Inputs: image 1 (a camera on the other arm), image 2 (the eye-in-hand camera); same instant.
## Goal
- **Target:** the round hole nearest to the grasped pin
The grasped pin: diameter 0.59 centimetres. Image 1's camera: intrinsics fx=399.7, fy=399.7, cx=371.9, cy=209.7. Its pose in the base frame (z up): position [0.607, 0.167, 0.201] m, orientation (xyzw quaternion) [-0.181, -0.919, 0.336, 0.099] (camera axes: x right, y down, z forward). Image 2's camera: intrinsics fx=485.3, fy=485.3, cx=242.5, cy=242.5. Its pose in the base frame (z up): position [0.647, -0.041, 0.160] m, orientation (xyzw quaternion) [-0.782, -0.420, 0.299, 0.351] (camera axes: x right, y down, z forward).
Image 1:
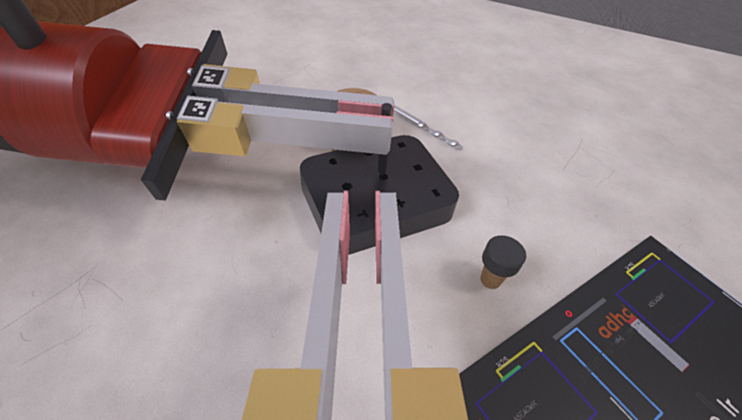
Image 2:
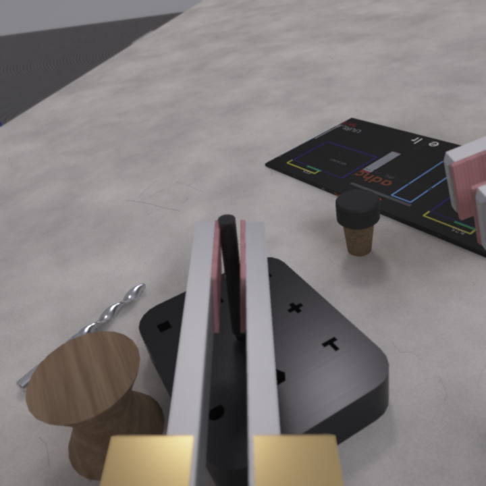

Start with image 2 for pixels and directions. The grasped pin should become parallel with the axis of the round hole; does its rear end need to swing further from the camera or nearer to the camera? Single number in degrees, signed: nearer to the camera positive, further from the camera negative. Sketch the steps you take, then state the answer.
Tip at [240, 336]
50 mm back along its center line: [228, 234]
If it were straight, that would be at [214, 234]
The difference has a component of 3.3 px nearer to the camera
At about 1.65 px/mm, that's 3.3 / 1.65 = 2.0 mm
Its rear end leans asin(2.0 / 50) = 2° that way, so its tip points further from the camera
Answer: -2
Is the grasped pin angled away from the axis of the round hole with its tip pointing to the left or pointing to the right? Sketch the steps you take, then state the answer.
Tip at [240, 336]
50 mm back along its center line: [228, 234]
If it were straight, that would be at [214, 234]
The difference has a component of 13.7 px to the right
At about 2.98 px/mm, that's 13.7 / 2.98 = 4.6 mm
Its rear end leans asin(4.6 / 50) = 5° that way, so its tip points to the left
Answer: left
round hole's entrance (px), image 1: [383, 176]
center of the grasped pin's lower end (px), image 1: [381, 174]
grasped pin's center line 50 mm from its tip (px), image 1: [386, 115]
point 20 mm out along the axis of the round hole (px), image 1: [386, 153]
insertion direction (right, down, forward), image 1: [-0.06, 0.65, 0.75]
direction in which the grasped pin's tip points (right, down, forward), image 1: [-0.03, 0.58, 0.81]
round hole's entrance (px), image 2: [243, 335]
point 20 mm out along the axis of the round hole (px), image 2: [234, 298]
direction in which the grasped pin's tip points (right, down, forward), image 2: [0.07, 0.80, 0.60]
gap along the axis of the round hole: 0.8 mm
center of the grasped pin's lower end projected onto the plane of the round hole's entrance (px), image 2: [240, 337]
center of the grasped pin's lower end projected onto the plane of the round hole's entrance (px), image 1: [381, 175]
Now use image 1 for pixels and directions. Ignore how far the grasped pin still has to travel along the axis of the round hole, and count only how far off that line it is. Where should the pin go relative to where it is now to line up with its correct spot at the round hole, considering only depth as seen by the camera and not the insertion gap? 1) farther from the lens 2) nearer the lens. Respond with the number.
2
